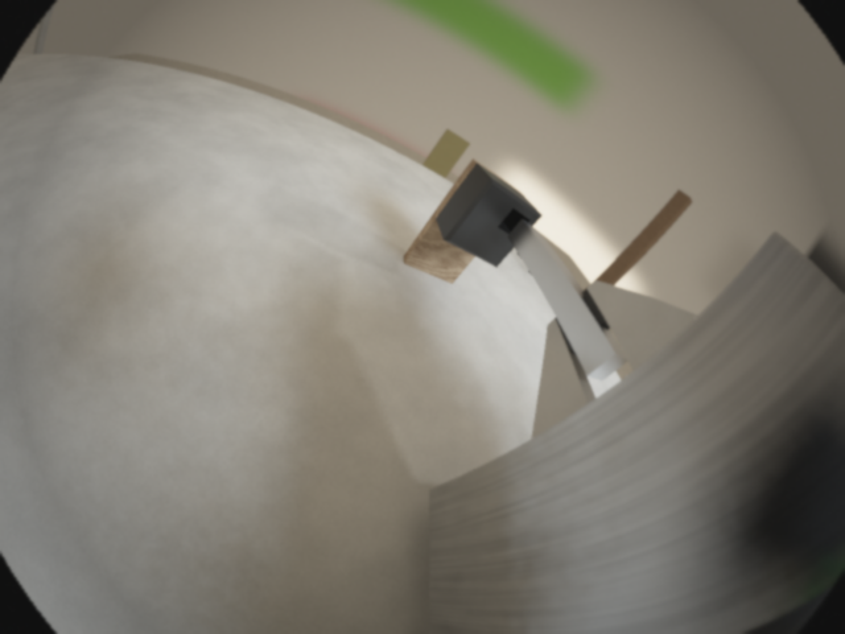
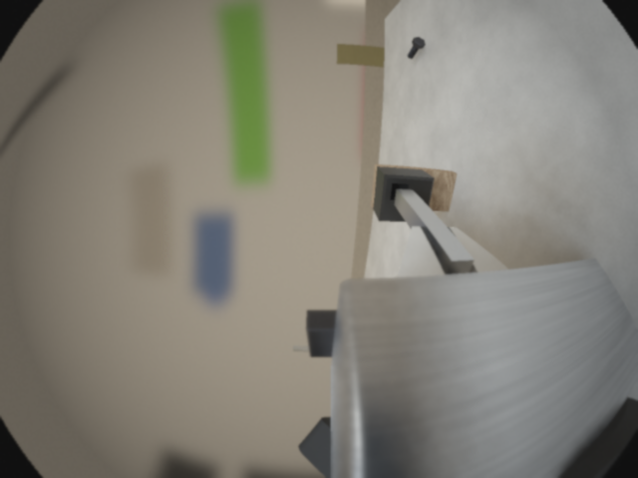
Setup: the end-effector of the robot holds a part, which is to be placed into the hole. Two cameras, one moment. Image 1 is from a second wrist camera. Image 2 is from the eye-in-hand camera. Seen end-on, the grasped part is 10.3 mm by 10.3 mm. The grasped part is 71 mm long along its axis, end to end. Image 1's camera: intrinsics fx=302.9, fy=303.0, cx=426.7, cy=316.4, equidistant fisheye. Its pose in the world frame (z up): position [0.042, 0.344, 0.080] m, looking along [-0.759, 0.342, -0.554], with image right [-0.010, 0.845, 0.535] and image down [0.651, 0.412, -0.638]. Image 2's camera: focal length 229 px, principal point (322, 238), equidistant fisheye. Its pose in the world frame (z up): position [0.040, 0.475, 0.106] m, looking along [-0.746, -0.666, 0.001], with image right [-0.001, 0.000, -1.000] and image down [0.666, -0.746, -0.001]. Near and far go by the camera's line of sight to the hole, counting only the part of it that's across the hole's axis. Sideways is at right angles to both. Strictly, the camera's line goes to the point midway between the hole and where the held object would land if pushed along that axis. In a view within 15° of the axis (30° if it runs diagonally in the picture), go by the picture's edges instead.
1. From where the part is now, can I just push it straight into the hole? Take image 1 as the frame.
Yes. It's lined up and straight, so push it straight in.
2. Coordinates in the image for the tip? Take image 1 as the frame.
(522, 233)
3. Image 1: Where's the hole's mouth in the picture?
(514, 223)
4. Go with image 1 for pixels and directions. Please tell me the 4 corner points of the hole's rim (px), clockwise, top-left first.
(513, 207), (530, 220), (514, 238), (497, 227)
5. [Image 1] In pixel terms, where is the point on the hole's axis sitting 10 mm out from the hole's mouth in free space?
(522, 234)
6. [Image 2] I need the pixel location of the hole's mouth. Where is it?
(399, 192)
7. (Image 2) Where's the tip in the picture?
(403, 197)
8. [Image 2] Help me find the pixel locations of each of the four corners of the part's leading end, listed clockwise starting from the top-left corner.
(396, 189), (412, 190), (409, 205), (394, 204)
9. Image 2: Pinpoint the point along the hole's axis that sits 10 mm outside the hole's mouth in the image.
(404, 197)
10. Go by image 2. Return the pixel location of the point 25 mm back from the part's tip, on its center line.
(417, 215)
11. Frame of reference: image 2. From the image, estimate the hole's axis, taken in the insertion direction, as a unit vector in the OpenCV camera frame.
[0.00, -0.52, 0.85]
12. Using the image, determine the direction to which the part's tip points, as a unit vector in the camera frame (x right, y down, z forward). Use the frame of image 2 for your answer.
[0.00, -0.52, 0.85]
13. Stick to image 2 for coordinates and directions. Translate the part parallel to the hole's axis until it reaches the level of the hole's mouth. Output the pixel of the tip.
(398, 192)
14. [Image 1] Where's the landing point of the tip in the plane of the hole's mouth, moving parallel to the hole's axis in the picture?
(514, 222)
